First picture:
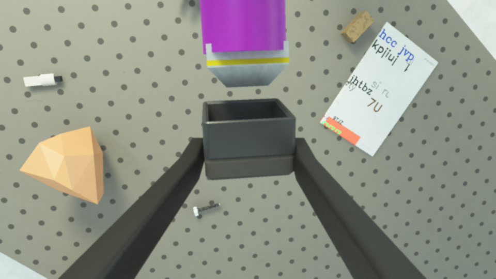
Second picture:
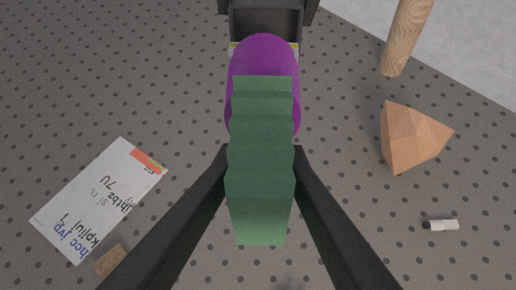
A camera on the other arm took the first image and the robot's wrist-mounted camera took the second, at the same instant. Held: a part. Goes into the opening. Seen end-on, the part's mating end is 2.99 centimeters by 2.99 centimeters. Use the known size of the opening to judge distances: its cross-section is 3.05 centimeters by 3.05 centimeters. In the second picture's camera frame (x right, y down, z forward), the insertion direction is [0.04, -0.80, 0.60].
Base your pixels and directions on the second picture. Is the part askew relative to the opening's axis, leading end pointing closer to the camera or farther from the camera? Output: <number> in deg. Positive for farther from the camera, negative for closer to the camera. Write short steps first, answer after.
If it were straight, the part would be seen about 39° from end-on
It's seen about 45° from end-on
Its tail end leans 45 - 39 = 6° farther from the camera, so its leading end points closer to the camera
=> -6
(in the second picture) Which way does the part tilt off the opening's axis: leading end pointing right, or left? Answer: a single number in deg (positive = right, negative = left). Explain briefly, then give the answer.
Leading end at [263, 54]
50 mm back along its center line: [261, 143]
If it were straight, that would be at [260, 135]
The difference has a component of 1.4 px right
At about 2.48 px/mm, that's 1.4 / 2.48 = 0.6 mm
Its tail end leans asin(0.6 / 50) = 1° that way, so its leading end points left
=> -1
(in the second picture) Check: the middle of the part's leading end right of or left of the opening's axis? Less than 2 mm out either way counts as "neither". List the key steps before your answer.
Leading end at [263, 54], opening at [265, 38]
Gap along the axis ≈ 9.3 mm
Pushed straight in, it lands at [264, 42]
Its miss has a component of 0.9 px left
Scale that way ≈ 2.02 px/mm
Offset = 0.9 / 2.02 = 0.4 mm
=> neither
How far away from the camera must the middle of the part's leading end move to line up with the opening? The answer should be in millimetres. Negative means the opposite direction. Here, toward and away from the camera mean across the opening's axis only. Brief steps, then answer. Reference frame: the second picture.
The second picture: leading end at [263, 54], opening at [265, 38]
The first picture: leading end at [245, 85], opening at [245, 108]
Let g be the gap along the axis, d the offset away from the second picture's camera, and s the offset to the right in the second picture
s ≈ -0.5 mm
In the second picture it looks 7.2 mm out along the axis: 0.59 g + 0.81 d = 7.2
In the first picture it looks 9.5 mm out along the axis: 0.97 g + 0.24 d - 0.02 s = 9.5
Solving: g = 9.3 mm, d = 2.2 mm
=> -2.2
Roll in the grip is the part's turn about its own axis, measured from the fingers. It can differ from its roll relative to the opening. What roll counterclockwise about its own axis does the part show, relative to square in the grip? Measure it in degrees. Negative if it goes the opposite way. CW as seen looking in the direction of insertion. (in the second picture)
0
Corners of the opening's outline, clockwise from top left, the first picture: [207, 102], [274, 99], [289, 116], [208, 120]
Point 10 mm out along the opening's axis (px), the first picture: [244, 84]
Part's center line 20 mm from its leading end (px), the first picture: [243, 34]
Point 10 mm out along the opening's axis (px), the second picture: [265, 51]
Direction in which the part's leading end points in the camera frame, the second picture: [0.03, -0.86, 0.51]
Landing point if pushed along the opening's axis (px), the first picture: [245, 107]
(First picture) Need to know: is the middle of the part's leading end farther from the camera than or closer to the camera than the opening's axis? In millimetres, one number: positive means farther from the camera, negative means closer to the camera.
2.2
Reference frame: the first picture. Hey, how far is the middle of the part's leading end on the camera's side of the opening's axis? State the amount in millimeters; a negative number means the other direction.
-2.2
